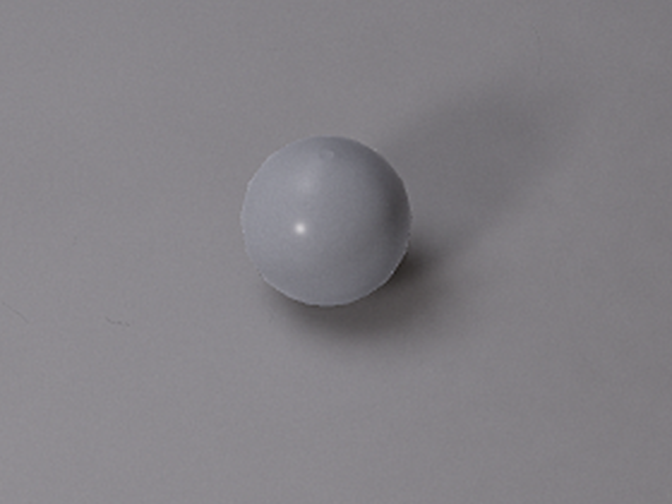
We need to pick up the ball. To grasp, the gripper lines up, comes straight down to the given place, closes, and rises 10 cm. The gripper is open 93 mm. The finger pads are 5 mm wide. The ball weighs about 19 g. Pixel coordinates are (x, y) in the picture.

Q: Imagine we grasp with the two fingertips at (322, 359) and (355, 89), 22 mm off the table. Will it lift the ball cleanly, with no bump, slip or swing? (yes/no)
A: yes
